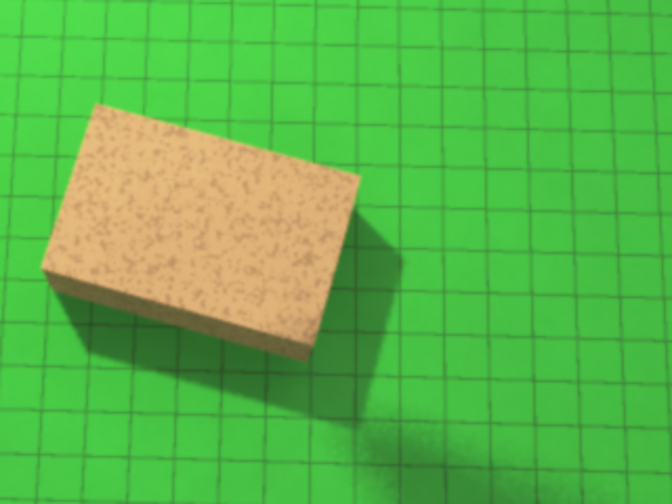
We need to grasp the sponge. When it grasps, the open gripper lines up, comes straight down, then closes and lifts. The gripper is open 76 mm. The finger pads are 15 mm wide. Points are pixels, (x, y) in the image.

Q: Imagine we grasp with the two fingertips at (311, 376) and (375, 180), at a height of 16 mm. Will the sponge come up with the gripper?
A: Yes.
